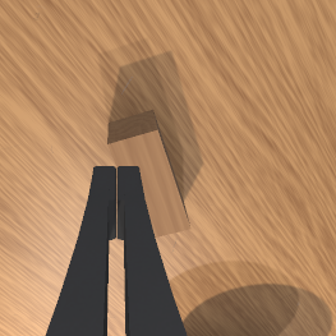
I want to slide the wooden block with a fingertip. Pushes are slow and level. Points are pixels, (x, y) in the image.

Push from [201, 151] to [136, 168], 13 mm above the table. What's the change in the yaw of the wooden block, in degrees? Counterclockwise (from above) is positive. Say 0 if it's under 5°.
31
